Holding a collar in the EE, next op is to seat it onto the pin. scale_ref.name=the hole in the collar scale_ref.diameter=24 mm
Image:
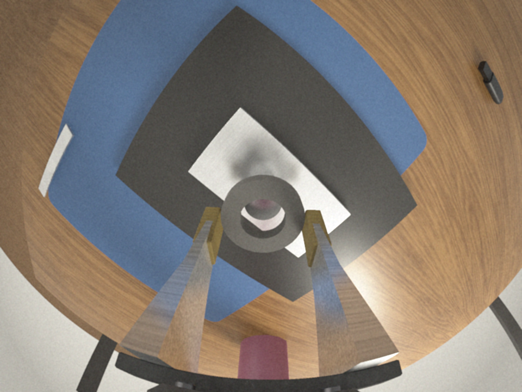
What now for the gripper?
It's lined up and straight, so slide it straight on.
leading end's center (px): (262, 212)
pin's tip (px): (262, 203)
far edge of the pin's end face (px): (262, 220)
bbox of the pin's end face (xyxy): [244, 186, 281, 220]
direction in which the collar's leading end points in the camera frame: [0.01, -0.42, 0.91]
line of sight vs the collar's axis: 29°
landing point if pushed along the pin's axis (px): (263, 204)
